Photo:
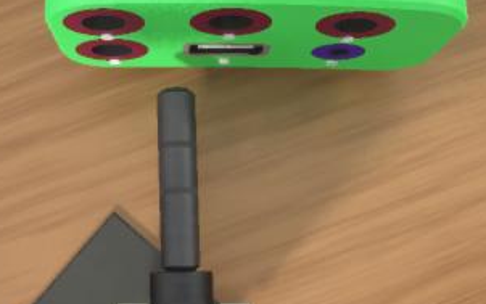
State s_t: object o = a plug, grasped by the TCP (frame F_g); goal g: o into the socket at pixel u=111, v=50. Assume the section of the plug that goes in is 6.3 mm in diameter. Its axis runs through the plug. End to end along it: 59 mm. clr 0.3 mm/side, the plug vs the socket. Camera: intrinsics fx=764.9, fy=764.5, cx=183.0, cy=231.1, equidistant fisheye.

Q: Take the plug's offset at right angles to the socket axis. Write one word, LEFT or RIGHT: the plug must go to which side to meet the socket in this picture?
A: LEFT
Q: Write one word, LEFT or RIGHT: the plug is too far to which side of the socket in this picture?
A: RIGHT
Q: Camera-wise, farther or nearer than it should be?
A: Nearer
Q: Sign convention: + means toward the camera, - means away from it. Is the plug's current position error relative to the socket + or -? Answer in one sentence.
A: The error is +.
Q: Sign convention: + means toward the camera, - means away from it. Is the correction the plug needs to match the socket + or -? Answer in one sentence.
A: The correction is -.
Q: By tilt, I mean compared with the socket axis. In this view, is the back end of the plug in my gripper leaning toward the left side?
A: No
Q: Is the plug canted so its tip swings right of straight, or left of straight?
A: Left
